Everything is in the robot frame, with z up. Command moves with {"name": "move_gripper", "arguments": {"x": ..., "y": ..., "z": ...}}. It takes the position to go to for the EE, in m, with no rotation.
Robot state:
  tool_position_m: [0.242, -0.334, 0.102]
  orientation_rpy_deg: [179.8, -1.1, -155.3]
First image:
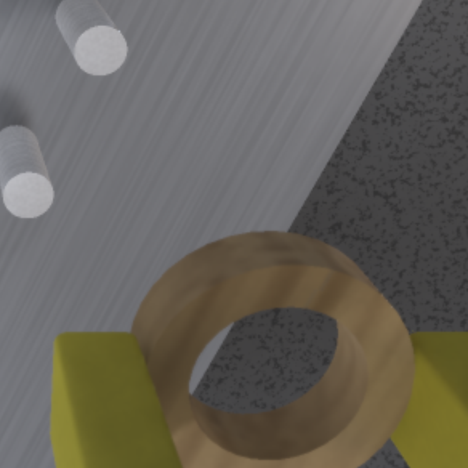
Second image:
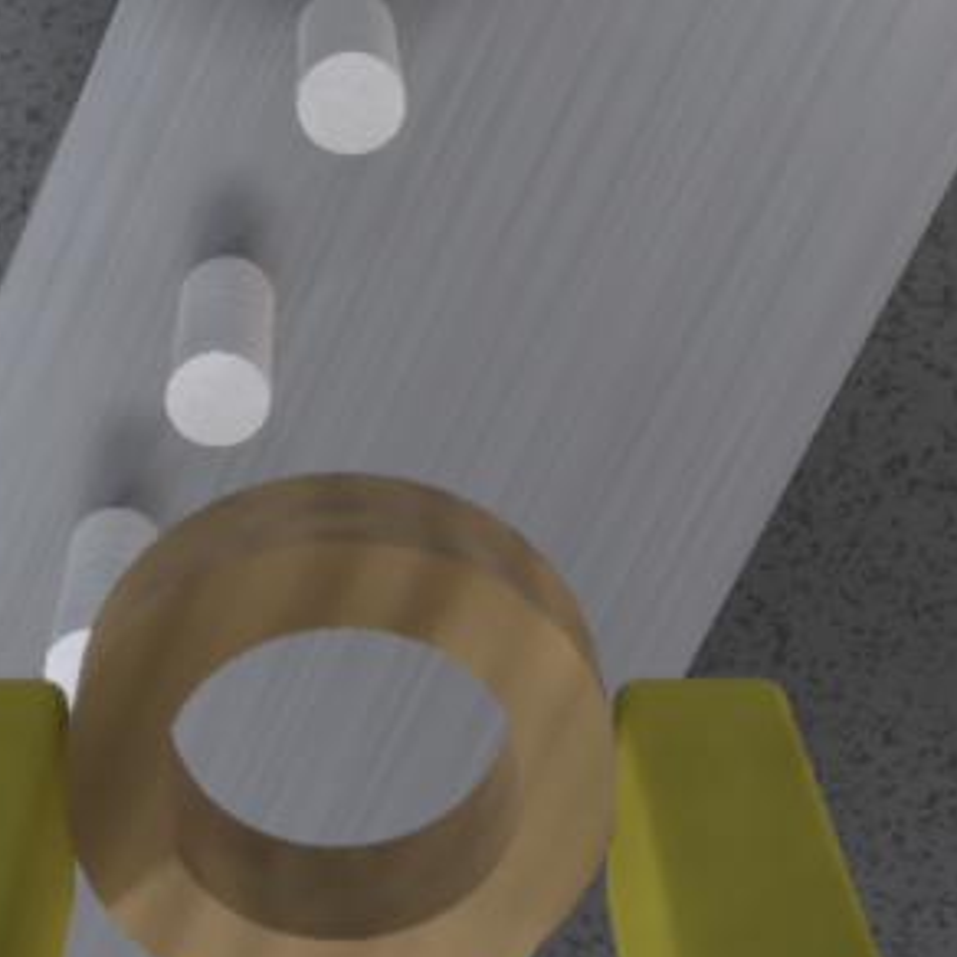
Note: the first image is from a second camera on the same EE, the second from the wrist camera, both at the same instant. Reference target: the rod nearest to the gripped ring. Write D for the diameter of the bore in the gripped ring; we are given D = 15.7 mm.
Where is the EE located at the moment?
[0.242, -0.334, 0.102]
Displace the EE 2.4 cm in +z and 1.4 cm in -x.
{"name": "move_gripper", "arguments": {"x": 0.228, "y": -0.334, "z": 0.126}}
